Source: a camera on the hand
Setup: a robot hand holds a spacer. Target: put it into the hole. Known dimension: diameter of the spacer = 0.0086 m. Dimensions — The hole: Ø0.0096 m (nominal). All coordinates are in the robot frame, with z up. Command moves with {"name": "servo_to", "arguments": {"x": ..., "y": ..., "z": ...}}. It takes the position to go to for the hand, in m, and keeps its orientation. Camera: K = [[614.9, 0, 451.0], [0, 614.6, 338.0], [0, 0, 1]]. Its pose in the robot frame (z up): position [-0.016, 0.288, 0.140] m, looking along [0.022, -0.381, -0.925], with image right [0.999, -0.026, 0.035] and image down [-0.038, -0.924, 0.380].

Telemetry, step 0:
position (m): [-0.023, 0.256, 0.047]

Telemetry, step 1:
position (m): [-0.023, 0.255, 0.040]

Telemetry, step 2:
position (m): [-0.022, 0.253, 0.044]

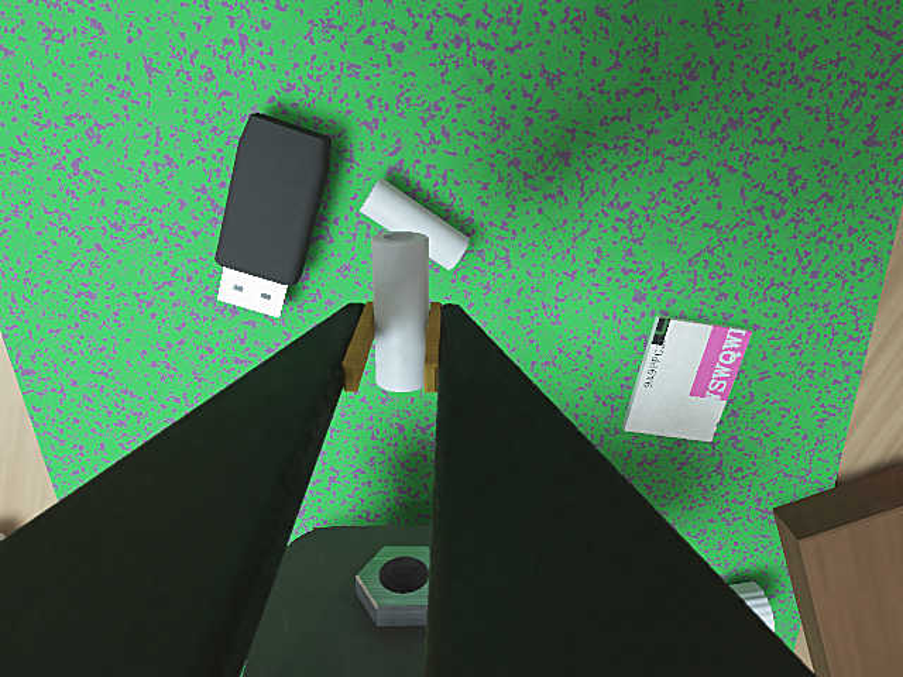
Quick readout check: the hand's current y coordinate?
0.253
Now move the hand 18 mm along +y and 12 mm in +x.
{"name": "servo_to", "arguments": {"x": -0.010, "y": 0.271, "z": 0.044}}
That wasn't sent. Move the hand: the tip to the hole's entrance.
{"name": "servo_to", "arguments": {"x": -0.024, "y": 0.212, "z": 0.043}}
